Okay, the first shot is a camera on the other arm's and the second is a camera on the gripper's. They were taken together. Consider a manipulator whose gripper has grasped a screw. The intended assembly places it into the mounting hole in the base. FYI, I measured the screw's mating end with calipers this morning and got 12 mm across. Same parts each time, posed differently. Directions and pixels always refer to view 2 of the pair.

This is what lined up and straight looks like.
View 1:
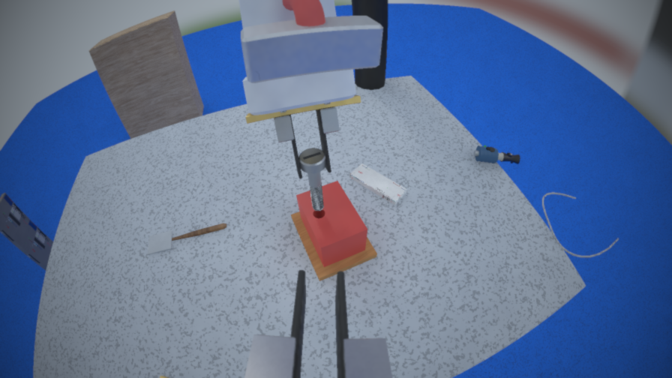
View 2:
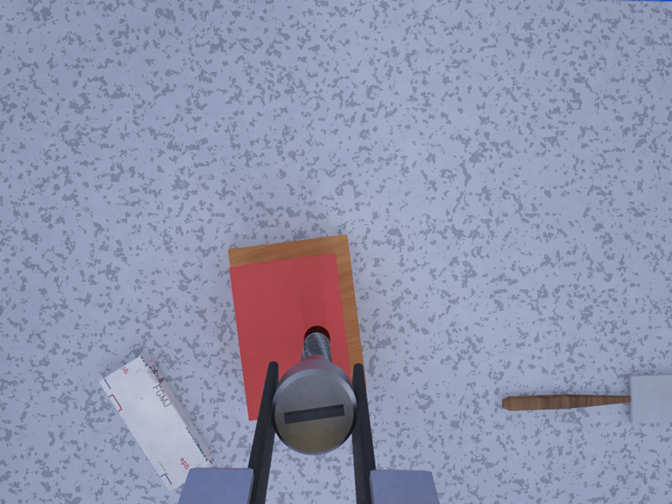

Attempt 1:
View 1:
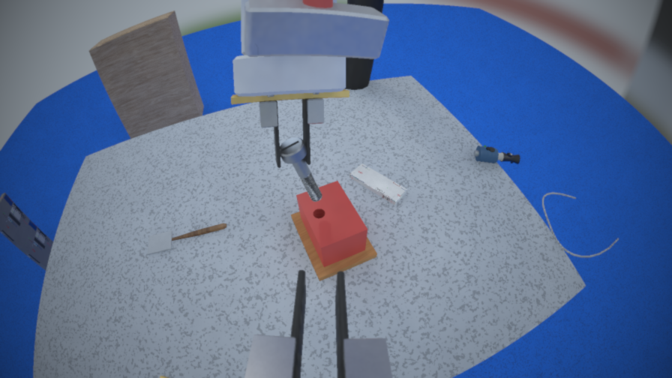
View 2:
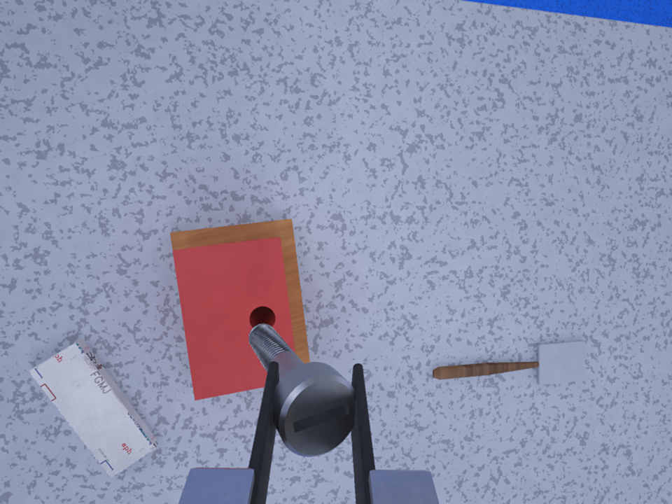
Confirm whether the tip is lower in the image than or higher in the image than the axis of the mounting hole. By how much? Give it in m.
Lower, 0.0023 m
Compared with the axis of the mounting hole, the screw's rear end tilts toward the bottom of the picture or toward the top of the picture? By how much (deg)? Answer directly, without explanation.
Down, 4°
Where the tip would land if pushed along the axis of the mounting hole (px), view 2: (262, 323)
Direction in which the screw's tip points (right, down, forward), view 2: [-0.41, -0.10, 0.91]
